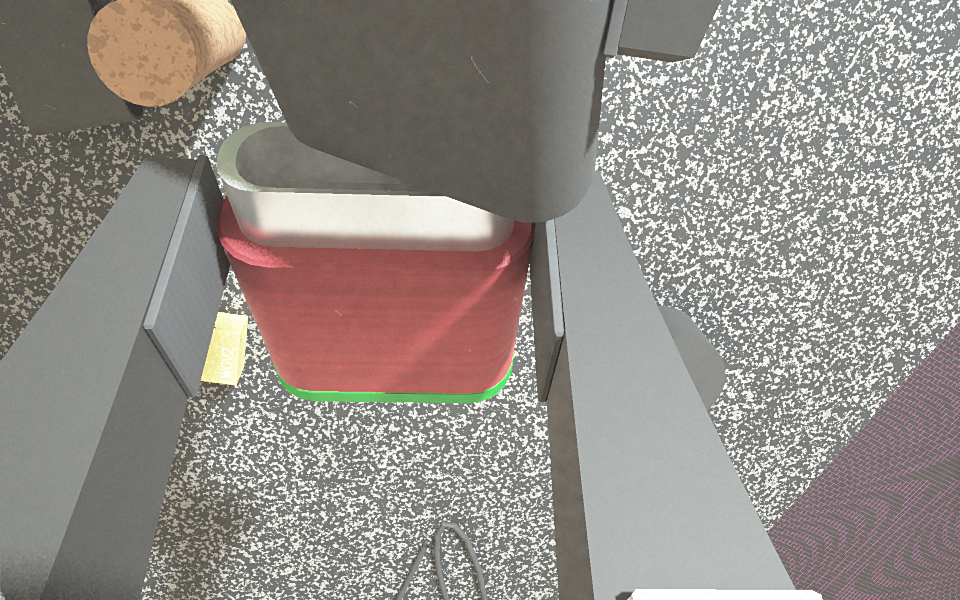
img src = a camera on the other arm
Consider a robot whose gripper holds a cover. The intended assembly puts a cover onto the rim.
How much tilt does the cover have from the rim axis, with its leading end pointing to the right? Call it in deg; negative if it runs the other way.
7.6
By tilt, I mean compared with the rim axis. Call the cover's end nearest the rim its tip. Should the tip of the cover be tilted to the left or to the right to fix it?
The tip should be tilted to the left.
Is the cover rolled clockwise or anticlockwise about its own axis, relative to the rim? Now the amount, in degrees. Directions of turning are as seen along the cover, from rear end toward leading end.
clockwise, 27.1 degrees
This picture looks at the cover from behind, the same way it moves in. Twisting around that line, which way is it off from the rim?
Clockwise.
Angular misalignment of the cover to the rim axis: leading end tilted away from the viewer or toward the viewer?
away
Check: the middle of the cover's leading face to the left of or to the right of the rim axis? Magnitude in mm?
right, 8.4 mm
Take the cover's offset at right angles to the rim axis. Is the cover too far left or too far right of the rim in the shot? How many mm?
Right, 8.4 mm
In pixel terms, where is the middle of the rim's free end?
(371, 158)
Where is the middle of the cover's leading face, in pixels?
(434, 139)
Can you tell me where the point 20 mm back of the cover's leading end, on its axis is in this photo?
(408, 9)
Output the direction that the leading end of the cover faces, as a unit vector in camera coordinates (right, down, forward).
[0.08, 0.48, 0.87]
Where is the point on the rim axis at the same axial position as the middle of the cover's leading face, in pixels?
(369, 141)
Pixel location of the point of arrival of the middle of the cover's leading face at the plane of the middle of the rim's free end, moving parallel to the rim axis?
(434, 156)
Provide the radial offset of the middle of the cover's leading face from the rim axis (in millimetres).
8.4 mm
